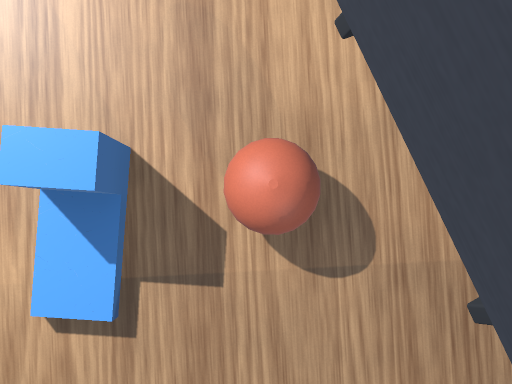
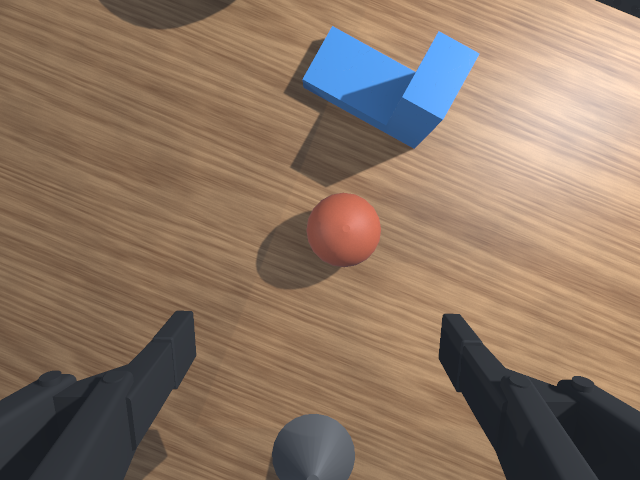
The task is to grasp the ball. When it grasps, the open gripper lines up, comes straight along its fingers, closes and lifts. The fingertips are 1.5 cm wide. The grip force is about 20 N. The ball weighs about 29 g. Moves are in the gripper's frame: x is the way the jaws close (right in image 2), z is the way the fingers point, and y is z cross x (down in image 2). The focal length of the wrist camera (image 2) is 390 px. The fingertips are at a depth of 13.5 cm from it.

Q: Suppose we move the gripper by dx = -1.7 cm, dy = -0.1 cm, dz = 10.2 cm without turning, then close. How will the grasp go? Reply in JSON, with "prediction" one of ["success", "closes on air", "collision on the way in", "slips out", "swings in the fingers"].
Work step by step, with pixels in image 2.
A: Open fingertips: (218, 249) and (360, 251)
Their height above the table: 2.8 cm
Way in: a finger hits the ball at (364, 243).
Answer: {"prediction": "collision on the way in"}

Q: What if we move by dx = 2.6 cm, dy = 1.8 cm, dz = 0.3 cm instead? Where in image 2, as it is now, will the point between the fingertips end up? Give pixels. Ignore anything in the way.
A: (387, 377)

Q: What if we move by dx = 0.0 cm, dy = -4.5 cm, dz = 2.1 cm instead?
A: (319, 198)

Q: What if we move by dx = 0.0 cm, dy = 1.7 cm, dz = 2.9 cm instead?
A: (317, 338)

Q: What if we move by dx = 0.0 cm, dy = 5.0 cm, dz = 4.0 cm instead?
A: (317, 389)
